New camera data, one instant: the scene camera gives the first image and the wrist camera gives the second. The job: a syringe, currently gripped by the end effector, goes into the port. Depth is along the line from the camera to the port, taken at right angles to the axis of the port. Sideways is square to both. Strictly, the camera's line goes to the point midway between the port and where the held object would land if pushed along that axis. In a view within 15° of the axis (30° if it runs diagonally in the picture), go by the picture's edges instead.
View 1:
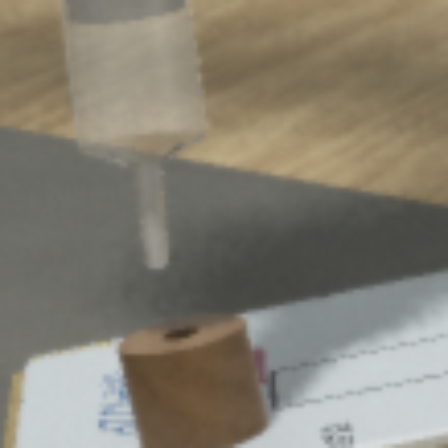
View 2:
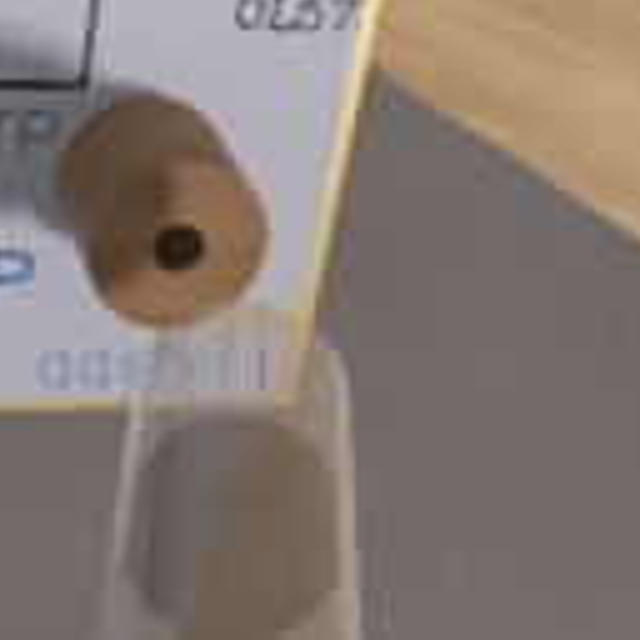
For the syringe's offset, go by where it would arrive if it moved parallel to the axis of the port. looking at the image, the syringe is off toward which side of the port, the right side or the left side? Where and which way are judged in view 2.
the right side
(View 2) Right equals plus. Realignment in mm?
-2.6 mm
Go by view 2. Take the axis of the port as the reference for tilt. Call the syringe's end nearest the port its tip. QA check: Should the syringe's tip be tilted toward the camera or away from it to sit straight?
The tip should be tilted 15° toward the camera.
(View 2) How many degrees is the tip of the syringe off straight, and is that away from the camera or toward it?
15°, away from the camera
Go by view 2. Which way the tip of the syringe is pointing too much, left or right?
It points too much to the right.
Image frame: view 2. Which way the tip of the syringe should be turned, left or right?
It should be turned to the left.
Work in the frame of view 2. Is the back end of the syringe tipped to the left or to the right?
left
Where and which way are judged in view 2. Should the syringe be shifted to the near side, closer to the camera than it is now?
Yes
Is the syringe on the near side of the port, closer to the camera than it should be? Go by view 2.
No
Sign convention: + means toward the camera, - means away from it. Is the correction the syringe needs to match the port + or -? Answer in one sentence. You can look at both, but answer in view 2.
The correction is +.
